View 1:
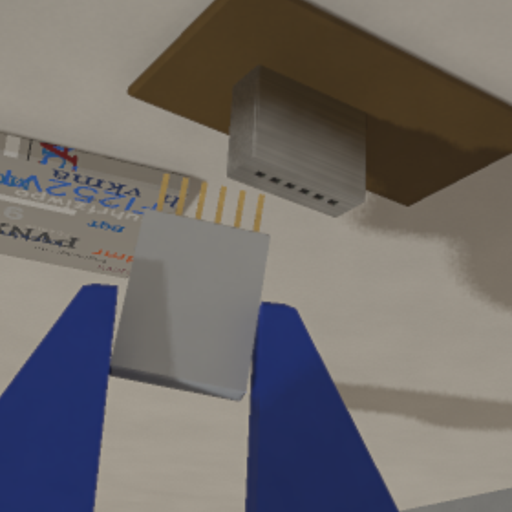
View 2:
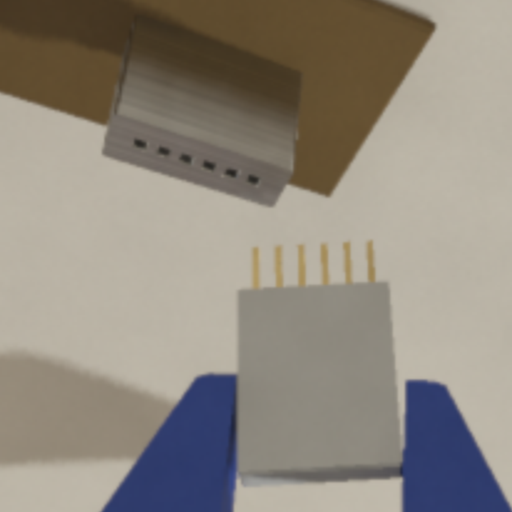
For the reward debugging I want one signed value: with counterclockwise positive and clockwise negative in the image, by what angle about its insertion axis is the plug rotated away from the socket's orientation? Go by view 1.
25°
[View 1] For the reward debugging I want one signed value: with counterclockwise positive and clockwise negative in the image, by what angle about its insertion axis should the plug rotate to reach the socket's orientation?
-25°
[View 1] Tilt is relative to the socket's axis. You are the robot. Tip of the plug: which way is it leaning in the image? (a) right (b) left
a
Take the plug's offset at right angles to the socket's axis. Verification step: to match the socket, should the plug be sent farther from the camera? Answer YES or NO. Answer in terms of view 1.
YES
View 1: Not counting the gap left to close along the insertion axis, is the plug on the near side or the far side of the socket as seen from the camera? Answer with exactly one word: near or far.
near
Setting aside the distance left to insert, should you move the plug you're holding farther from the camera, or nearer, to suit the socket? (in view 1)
Farther
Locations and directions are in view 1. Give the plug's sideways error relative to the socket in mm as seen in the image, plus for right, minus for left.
-11.2 mm
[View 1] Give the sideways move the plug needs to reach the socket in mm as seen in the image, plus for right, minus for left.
+11.2 mm
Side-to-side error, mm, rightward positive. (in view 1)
-11.2 mm
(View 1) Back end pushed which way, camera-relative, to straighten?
Away from the camera.
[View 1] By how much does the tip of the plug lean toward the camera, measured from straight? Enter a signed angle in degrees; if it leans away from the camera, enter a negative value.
-3°
